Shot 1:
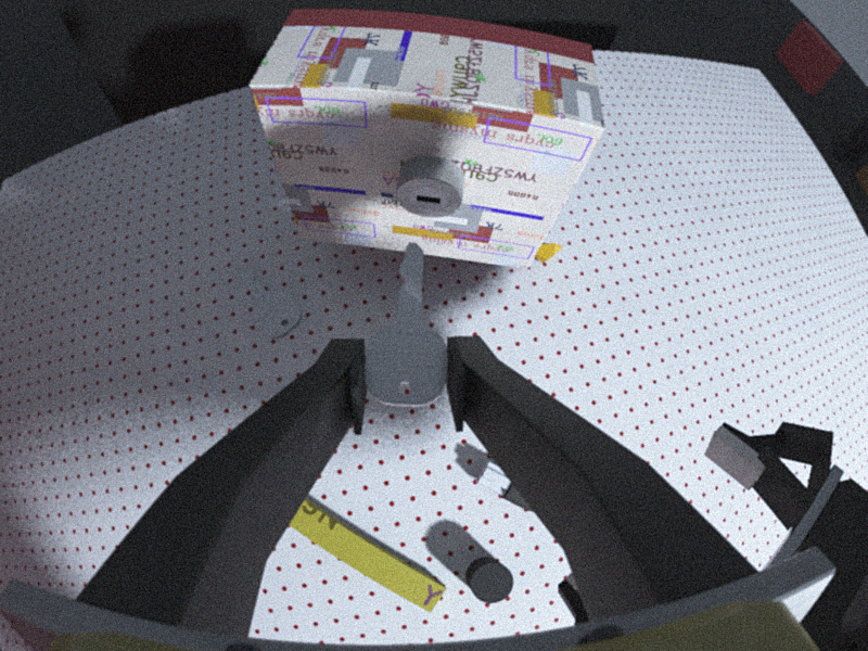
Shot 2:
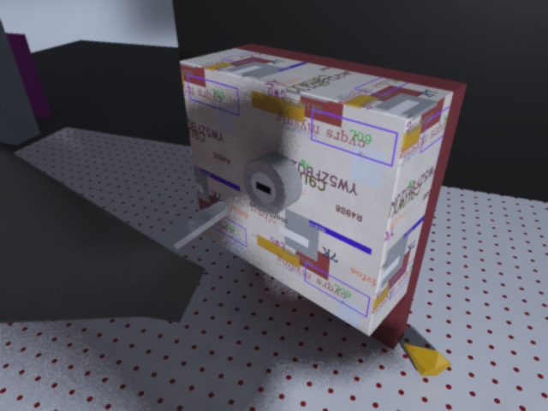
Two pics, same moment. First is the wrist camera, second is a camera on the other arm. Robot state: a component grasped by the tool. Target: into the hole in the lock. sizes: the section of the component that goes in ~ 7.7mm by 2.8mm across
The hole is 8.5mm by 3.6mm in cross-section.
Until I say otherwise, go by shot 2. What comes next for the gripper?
Tilt the component's back end 4° toward the top of the picture and 3° away from the viewer, pivoting on its tip. Move the component 2 mm toward the bottom of the picture and 3 mm toward the viewer. Then slide it straight in.
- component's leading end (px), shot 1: [412, 244]
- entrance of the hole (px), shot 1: [428, 199]
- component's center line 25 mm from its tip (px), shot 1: [408, 314]
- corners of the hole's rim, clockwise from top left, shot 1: [416, 195], [440, 198], [440, 203], [416, 200]
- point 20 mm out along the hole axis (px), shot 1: [421, 247]
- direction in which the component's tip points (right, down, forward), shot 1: [0.03, -0.95, 0.32]
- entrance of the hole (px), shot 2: [263, 188]
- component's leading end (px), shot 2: [223, 205]
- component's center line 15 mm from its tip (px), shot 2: [195, 224]
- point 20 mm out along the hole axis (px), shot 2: [227, 208]
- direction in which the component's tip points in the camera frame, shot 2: [0.59, -0.46, 0.67]
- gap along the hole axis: 19 mm
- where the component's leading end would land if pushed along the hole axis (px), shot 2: [258, 186]
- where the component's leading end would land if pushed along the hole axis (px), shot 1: [419, 198]

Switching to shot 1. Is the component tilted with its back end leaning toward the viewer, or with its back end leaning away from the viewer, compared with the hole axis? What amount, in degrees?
1° away
